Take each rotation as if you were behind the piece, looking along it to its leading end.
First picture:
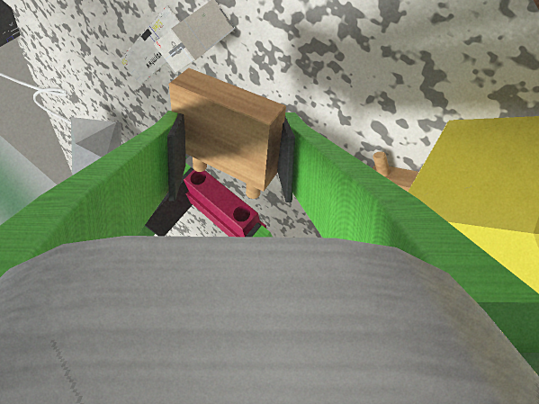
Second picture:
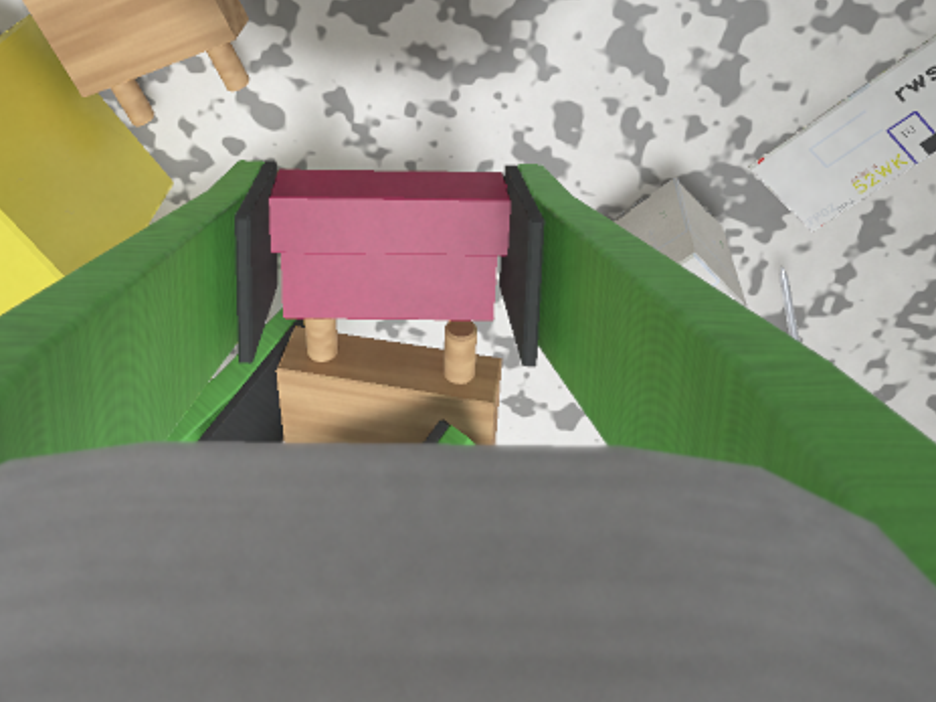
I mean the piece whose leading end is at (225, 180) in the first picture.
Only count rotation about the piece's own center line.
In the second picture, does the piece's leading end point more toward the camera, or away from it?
toward
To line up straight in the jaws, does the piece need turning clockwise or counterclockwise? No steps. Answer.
counterclockwise
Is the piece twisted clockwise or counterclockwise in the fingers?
clockwise
